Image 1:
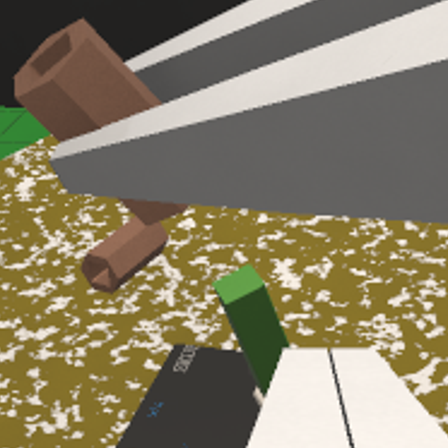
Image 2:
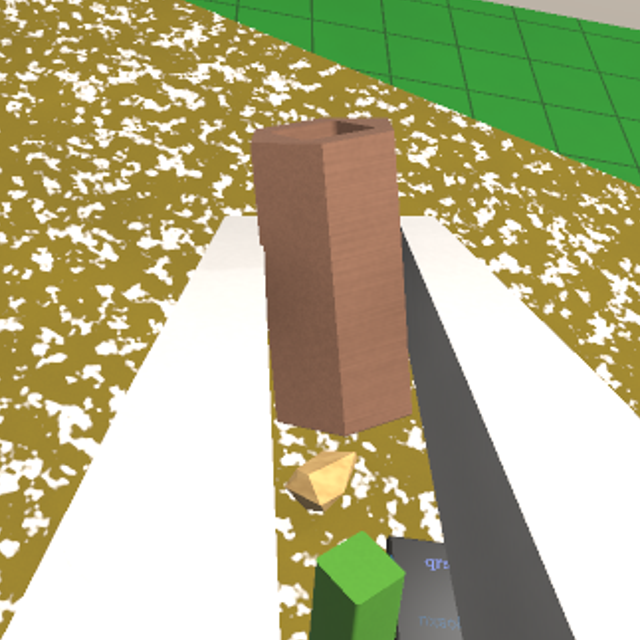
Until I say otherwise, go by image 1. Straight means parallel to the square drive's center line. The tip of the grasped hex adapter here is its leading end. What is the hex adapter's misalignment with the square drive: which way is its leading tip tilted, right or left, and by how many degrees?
Right, 18 degrees
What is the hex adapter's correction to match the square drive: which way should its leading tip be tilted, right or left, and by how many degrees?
Left, 18 degrees
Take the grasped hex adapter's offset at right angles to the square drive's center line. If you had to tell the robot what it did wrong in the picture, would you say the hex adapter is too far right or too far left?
I'd say it's too far left.
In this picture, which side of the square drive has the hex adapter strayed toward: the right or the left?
It has strayed toward the left.
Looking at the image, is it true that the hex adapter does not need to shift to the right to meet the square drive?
No
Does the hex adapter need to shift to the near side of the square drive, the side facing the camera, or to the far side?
far
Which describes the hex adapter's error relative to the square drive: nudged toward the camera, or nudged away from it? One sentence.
It's nudged toward the camera.
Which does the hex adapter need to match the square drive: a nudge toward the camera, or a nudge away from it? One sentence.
It needs a nudge away from the camera.
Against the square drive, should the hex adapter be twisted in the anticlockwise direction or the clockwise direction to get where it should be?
anticlockwise
